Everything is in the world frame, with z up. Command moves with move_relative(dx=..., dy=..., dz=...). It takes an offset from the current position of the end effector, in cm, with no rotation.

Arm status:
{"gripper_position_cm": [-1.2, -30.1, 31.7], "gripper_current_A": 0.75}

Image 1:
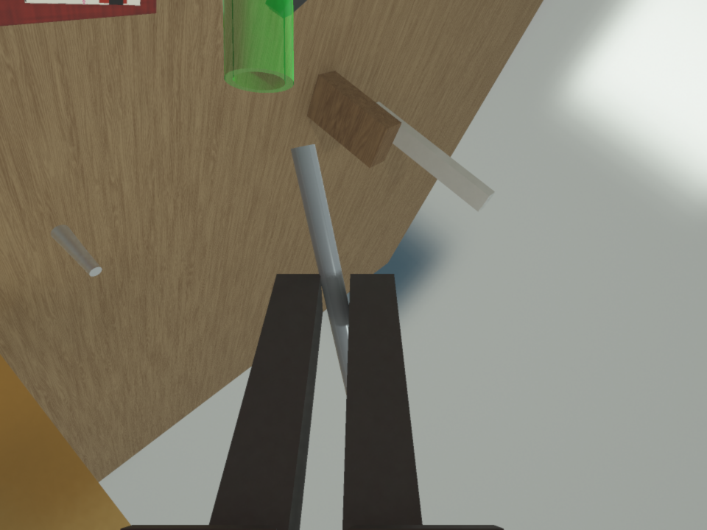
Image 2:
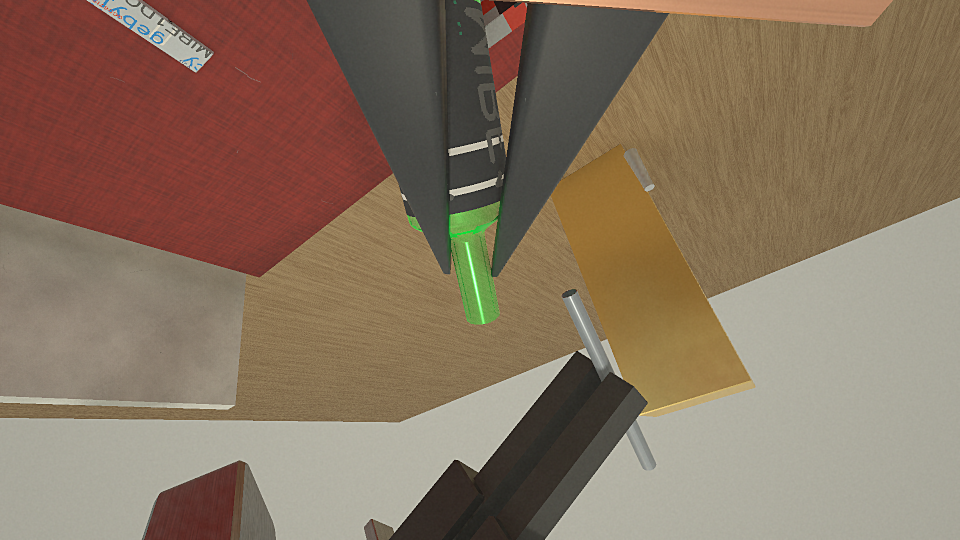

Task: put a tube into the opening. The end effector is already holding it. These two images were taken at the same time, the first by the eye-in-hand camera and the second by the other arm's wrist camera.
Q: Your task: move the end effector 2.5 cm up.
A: move_relative(dx=0.0, dy=0.0, dz=2.5)
